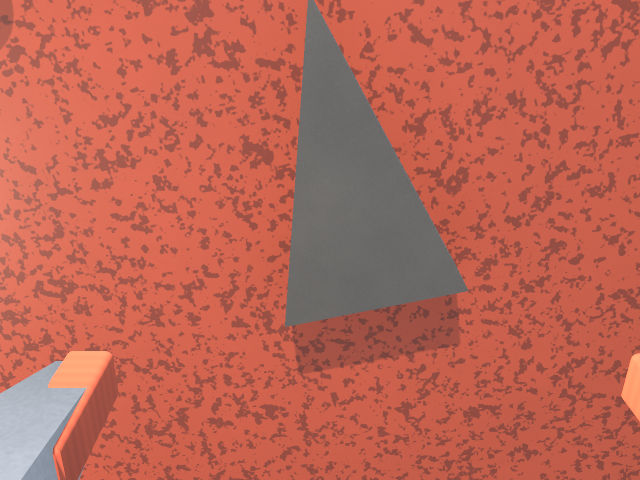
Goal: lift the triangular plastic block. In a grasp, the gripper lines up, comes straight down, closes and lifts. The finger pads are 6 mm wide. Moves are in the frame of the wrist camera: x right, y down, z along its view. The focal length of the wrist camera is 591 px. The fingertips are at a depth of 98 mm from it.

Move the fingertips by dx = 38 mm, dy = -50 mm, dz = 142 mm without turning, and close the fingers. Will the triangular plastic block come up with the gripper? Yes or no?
No

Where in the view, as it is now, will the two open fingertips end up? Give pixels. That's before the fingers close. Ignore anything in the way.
(330, 169) and (537, 171)

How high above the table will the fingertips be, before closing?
7 mm

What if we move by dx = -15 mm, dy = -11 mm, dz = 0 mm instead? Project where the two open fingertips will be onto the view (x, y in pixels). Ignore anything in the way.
(22, 304) and (531, 307)
